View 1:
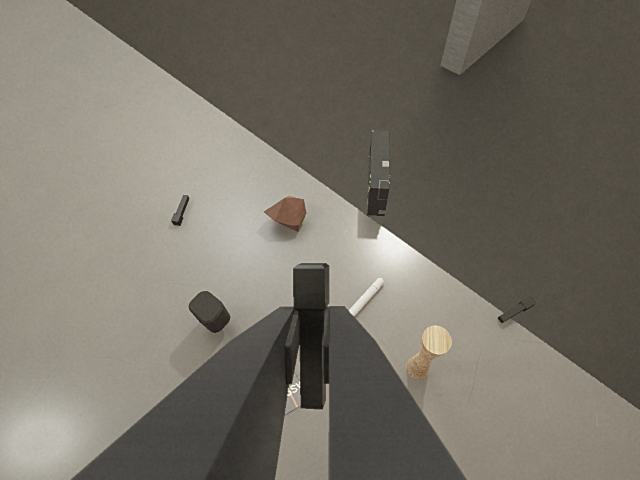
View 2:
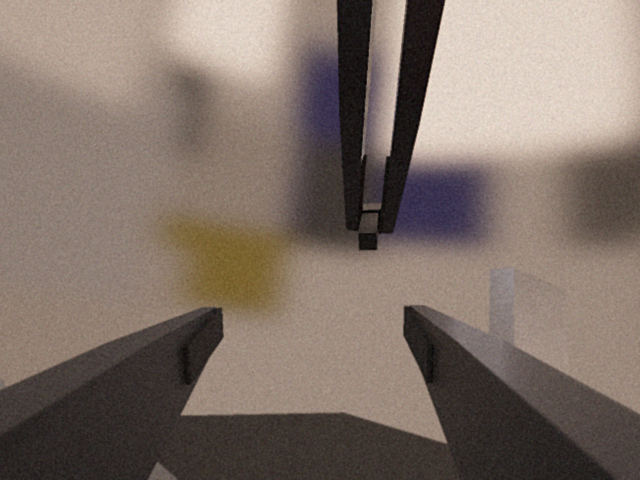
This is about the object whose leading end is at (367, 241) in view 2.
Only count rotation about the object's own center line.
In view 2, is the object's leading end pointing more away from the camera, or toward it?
toward

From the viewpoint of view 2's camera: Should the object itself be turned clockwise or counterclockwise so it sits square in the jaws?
clockwise
